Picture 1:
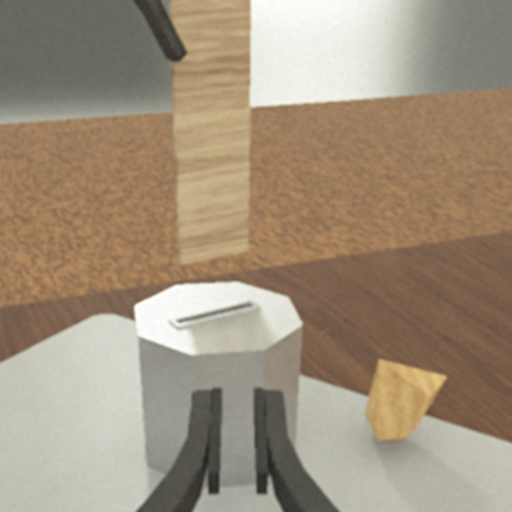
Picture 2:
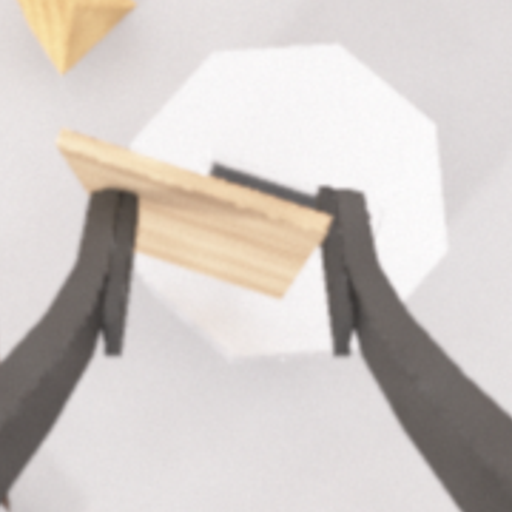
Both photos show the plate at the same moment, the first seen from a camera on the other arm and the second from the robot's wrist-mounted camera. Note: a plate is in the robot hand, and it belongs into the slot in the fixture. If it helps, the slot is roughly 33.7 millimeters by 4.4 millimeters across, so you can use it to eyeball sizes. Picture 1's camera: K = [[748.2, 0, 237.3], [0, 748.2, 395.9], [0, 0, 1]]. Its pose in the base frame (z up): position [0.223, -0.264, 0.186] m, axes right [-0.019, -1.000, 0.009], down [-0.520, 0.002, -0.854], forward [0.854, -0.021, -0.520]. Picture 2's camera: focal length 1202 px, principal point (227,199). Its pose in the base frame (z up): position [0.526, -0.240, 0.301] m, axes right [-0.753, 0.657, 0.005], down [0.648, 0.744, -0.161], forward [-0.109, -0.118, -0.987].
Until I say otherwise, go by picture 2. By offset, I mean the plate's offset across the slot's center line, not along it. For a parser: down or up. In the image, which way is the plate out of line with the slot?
down
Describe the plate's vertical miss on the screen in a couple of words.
Too far down
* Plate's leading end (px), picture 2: (203,269)
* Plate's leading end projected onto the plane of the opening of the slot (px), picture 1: (214,287)
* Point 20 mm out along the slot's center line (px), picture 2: (296,180)
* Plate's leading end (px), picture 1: (214,257)
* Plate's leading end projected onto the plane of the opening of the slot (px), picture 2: (204,276)
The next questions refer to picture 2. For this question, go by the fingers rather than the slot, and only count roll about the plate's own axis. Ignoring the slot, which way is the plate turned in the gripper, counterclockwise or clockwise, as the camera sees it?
It's turned clockwise in the gripper.
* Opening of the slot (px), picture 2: (290,198)
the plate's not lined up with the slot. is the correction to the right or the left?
to the right
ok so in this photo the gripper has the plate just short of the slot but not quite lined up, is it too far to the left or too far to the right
too far to the left
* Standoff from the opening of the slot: 13.4 mm
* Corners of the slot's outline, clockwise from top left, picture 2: (214,161), (373,214), (367,234), (207,181)
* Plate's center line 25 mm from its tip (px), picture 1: (213,196)
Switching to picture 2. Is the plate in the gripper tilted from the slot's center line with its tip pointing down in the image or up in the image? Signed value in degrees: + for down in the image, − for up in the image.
0
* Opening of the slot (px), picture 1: (215,311)
